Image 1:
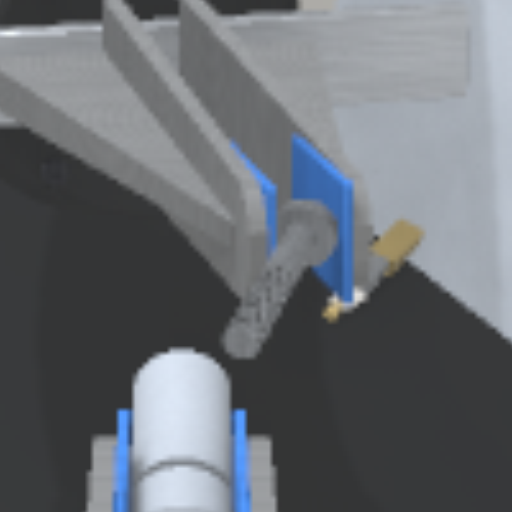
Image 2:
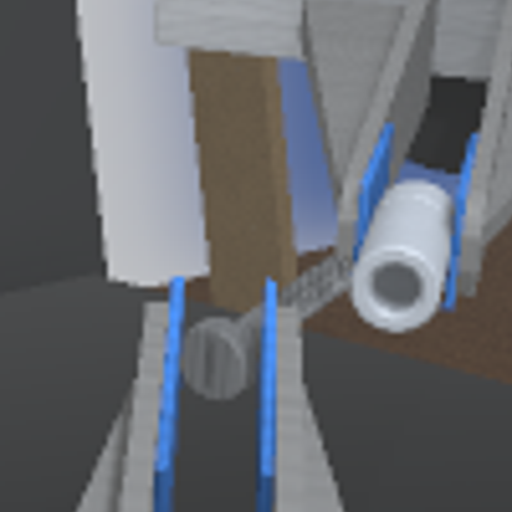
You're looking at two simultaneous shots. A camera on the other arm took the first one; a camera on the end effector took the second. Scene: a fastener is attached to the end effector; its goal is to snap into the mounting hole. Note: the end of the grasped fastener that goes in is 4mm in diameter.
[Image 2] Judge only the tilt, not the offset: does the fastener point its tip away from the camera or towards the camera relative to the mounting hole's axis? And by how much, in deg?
7 degrees towards

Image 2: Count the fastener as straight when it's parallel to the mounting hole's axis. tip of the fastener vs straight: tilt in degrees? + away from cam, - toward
-7°

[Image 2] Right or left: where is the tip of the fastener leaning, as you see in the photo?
right

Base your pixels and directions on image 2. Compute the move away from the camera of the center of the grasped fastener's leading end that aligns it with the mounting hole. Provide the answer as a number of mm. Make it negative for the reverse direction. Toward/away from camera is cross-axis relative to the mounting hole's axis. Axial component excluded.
1

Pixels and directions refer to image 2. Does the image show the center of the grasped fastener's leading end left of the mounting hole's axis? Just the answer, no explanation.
Yes

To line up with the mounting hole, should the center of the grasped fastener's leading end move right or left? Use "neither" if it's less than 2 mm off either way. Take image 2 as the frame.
Right
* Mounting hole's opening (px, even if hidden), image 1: x=181, y=388
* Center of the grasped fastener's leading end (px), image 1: x=240, y=343
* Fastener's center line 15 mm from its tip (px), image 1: x=279, y=275
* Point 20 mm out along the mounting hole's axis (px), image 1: x=181, y=283
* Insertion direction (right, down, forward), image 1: [0.00, 0.62, -0.78]
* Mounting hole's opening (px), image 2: x=394, y=290
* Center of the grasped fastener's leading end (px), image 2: x=336, y=274
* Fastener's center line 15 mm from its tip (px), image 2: x=269, y=322
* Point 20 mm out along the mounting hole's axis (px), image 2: x=374, y=360
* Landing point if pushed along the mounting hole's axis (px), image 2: x=341, y=260
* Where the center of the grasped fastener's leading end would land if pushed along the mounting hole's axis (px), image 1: x=241, y=367

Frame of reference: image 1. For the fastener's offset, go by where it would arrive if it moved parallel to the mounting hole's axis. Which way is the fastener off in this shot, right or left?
It's off to the right.
